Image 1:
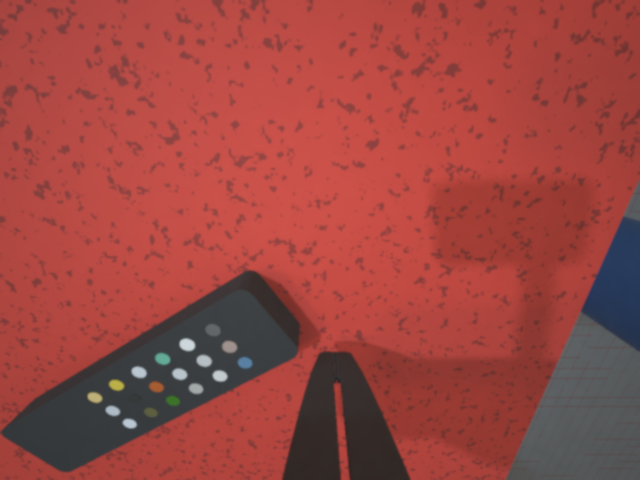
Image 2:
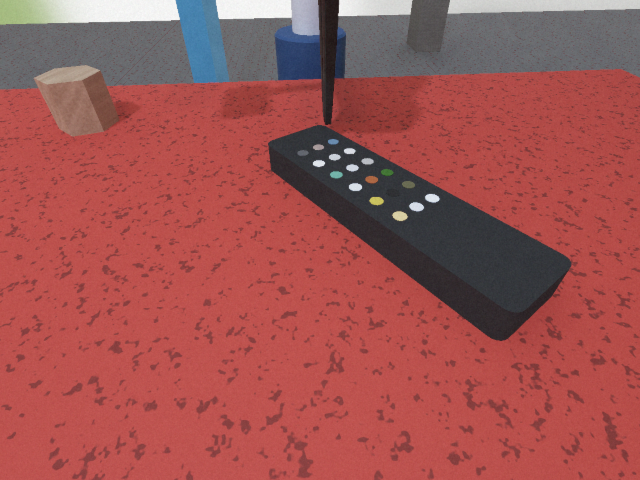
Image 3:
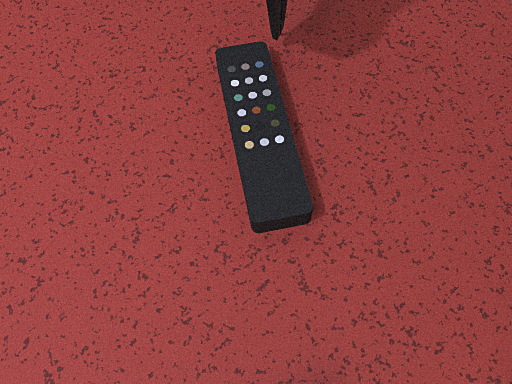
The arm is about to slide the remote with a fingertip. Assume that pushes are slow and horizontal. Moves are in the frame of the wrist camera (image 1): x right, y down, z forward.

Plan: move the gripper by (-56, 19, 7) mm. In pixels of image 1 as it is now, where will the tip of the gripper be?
(230, 383)

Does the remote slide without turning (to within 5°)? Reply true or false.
true
